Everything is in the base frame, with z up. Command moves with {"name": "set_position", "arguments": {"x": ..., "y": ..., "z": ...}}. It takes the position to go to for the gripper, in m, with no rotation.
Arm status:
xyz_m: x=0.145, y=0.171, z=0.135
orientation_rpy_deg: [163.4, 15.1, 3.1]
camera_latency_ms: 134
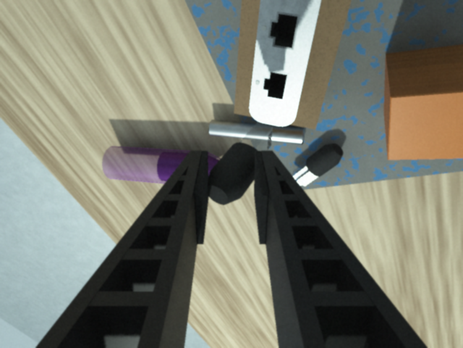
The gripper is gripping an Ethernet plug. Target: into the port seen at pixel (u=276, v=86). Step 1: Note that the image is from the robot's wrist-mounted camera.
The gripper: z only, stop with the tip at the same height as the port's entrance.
{"name": "set_position", "arguments": {"x": 0.145, "y": 0.171, "z": 0.111}}
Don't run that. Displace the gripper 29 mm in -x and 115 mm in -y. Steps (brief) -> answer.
Now at x=0.145, y=0.171, z=0.135
Move by x=-0.029, y=-0.115, z=0.000
x: 0.145 - 0.029 = 0.116
y: 0.171 - 0.115 = 0.056
z: 0.135 + 0.000 = 0.135
So: {"name": "set_position", "arguments": {"x": 0.116, "y": 0.056, "z": 0.135}}
